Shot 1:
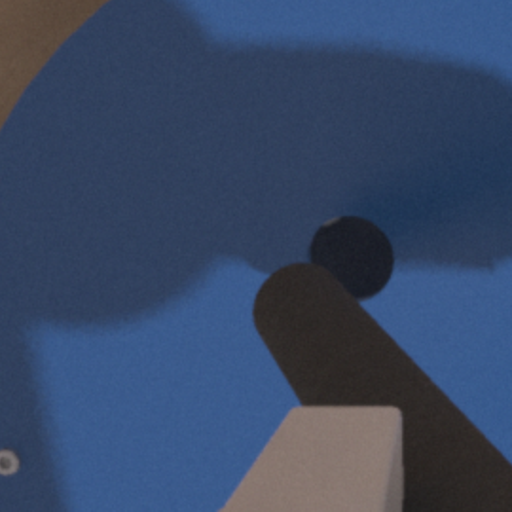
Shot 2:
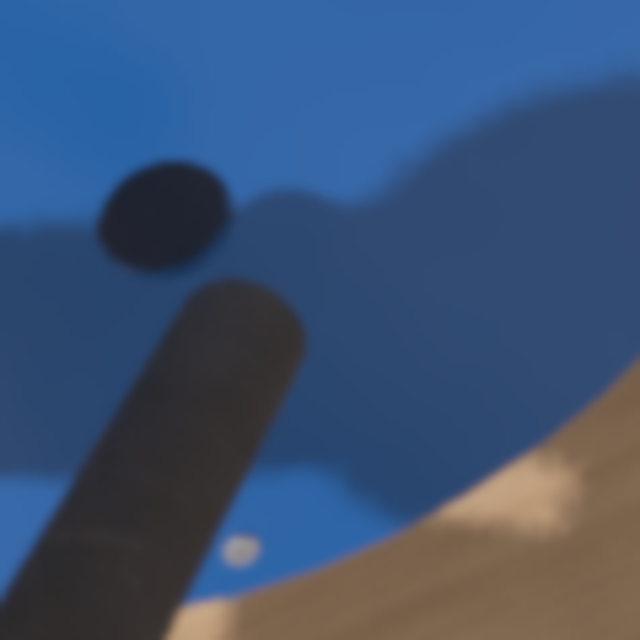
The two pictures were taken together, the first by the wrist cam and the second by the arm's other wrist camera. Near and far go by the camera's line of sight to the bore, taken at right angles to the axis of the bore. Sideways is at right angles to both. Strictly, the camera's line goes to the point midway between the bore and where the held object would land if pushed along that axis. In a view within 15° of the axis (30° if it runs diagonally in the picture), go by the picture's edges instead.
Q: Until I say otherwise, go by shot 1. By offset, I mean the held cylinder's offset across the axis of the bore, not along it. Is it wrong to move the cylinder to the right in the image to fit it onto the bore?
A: No
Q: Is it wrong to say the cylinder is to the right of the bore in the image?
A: Yes
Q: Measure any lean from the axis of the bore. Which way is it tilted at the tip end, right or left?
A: left
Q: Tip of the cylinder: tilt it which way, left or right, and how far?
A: 30.0° to the right
